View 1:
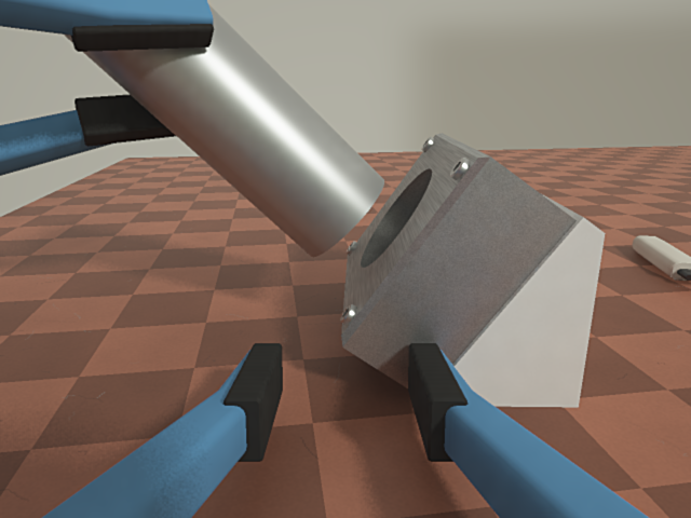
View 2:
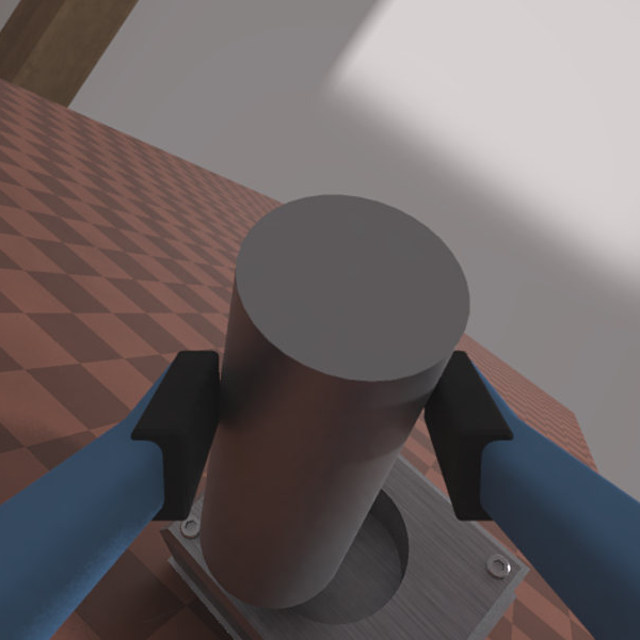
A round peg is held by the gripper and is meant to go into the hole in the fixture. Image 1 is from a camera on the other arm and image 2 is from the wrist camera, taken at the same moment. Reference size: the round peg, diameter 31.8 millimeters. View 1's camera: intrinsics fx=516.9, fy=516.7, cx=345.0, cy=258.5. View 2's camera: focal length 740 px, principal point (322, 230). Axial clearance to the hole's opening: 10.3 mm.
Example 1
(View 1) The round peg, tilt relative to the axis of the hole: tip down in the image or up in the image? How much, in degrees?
down, 9°

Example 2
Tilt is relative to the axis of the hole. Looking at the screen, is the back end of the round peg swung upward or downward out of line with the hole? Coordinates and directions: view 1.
upward

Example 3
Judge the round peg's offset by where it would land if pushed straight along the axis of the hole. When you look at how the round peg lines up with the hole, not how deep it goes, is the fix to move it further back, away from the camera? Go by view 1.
No

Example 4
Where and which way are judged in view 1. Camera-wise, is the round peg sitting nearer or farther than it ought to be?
farther

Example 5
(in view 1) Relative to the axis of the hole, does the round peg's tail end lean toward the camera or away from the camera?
toward

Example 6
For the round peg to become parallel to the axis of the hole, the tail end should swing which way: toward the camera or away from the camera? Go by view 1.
away
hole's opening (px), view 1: (394, 218)
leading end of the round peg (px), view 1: (346, 217)
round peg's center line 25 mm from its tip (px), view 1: (284, 158)
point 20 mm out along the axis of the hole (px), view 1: (336, 177)
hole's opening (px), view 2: (335, 543)
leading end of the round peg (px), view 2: (273, 529)
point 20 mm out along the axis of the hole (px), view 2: (336, 513)
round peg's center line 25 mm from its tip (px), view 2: (290, 478)
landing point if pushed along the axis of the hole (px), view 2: (276, 544)
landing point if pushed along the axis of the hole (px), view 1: (374, 236)
